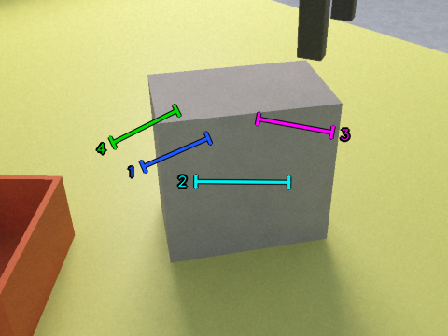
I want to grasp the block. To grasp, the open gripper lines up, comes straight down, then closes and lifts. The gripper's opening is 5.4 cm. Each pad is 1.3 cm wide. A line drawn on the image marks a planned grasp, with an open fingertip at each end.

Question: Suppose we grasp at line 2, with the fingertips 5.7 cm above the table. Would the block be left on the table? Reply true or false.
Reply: true
